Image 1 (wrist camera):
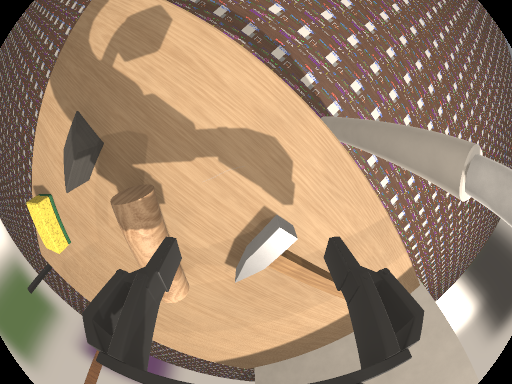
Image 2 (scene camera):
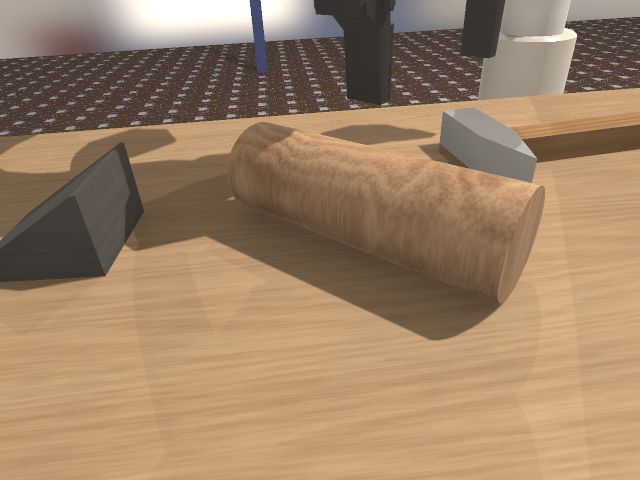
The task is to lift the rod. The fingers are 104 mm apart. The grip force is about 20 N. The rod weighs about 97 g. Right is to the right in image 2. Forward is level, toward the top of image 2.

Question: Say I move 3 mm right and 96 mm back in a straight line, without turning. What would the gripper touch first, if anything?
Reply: Nothing
